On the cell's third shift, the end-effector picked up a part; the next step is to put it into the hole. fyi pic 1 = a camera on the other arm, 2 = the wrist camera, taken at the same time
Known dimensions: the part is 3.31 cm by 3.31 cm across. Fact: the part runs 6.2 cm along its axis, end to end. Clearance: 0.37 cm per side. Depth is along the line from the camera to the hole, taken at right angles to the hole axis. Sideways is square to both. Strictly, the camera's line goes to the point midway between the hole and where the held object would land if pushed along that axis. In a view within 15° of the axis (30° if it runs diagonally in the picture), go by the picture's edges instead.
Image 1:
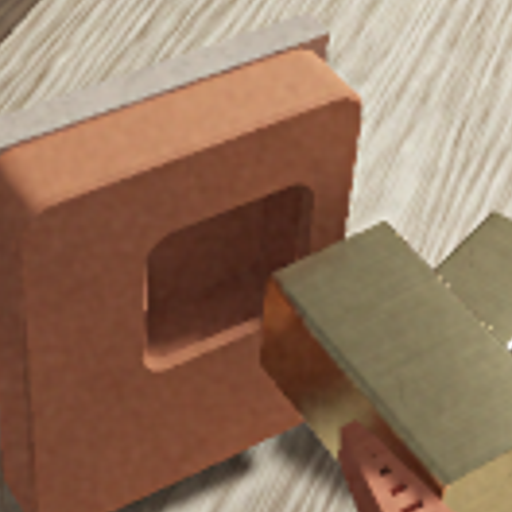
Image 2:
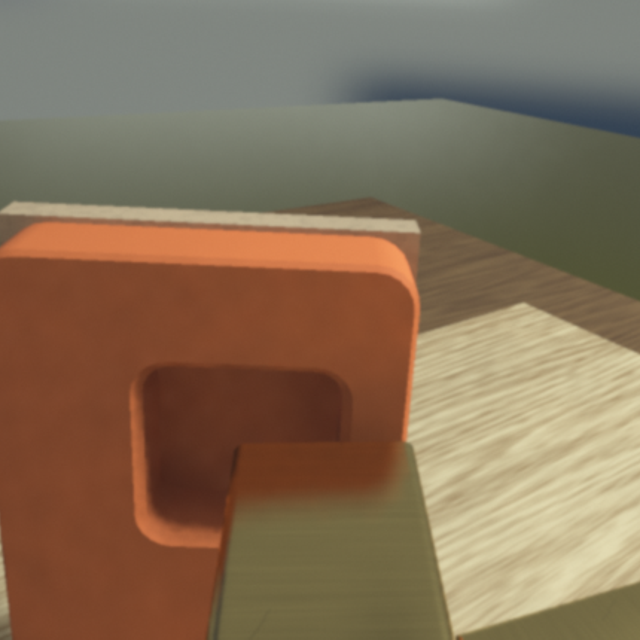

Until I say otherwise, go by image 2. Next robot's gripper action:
Swing the part's tail end 2.7° nearer to the camera, pivoting on its tip. Turn it 2.9° clockwise, as seen from its tail end. Move the part 17.3 mm to the left. Then slide it straight in.
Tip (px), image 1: (322, 294)
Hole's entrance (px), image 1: (228, 279)
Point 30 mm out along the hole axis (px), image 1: (301, 366)
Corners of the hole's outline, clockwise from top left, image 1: (152, 246), (309, 184), (294, 308), (149, 370)
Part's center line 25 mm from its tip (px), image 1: (388, 369)
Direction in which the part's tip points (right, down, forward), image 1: [-0.52, -0.63, 0.58]
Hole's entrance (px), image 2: (240, 460)
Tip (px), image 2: (324, 513)
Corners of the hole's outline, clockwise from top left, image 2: (139, 369), (344, 377), (333, 544), (145, 537)
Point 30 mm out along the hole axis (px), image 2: (222, 570)
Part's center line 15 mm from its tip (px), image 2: (326, 576)
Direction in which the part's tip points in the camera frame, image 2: [-0.02, -0.36, 0.93]
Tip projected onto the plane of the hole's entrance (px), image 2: (323, 470)
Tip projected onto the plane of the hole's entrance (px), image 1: (290, 258)
